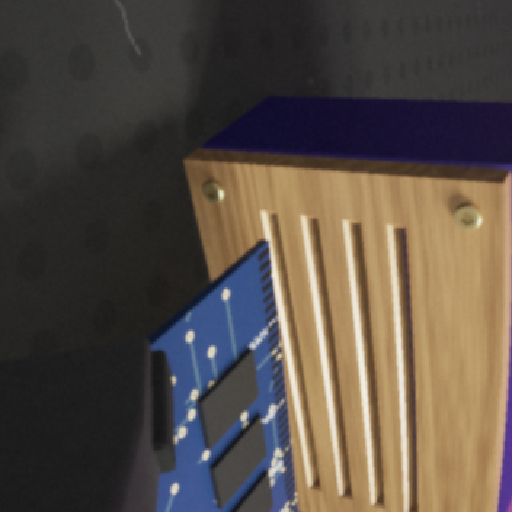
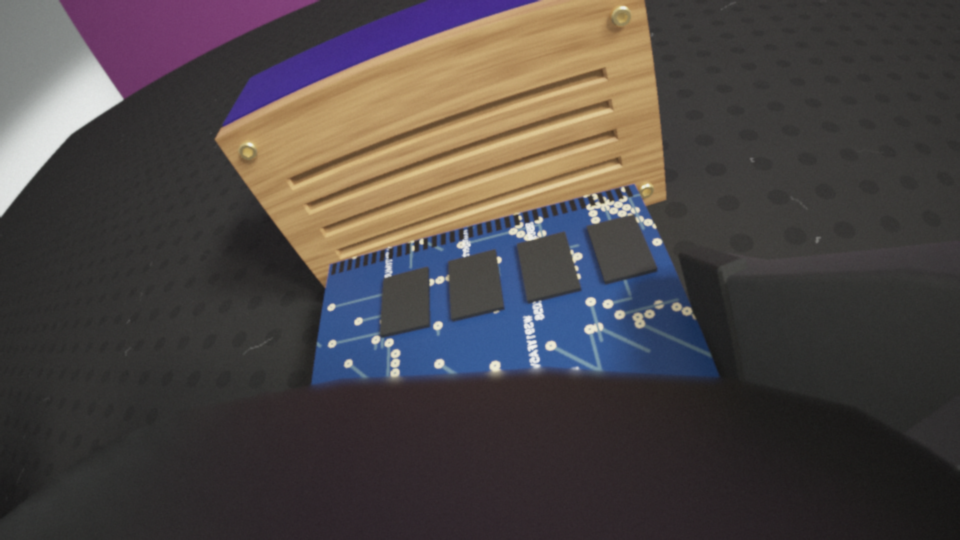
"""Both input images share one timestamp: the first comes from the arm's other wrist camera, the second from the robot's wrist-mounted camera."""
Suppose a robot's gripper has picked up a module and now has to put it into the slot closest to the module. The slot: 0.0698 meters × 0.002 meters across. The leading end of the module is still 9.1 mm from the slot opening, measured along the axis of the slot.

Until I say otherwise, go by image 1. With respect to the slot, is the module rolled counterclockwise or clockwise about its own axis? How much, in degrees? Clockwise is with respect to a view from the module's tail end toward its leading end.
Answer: clockwise, 1 degree

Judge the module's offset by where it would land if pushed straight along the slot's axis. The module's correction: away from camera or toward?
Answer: Away from the camera.

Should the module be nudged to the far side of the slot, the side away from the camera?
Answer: Yes

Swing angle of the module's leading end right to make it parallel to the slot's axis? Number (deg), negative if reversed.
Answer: -2

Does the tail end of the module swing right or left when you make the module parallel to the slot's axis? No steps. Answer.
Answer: right

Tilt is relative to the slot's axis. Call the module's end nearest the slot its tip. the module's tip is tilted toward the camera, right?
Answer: no
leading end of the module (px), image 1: (284, 404)
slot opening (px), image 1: (296, 371)
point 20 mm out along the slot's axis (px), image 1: (242, 440)
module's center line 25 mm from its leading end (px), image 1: (208, 493)
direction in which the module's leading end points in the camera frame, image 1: [0.57, -0.35, 0.74]
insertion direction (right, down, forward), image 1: [0.56, -0.41, 0.72]
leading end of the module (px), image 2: (476, 226)
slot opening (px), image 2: (475, 207)
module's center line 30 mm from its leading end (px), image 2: (489, 341)
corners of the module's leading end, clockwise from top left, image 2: (335, 262), (628, 184), (628, 190), (338, 266)
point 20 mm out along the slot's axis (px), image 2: (487, 269)
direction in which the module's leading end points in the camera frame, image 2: [-0.08, -0.72, 0.69]
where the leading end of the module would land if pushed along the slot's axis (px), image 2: (471, 200)
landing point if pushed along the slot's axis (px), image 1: (307, 373)

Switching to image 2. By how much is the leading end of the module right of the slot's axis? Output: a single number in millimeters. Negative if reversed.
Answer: 0

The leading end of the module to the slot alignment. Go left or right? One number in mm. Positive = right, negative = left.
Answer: 0
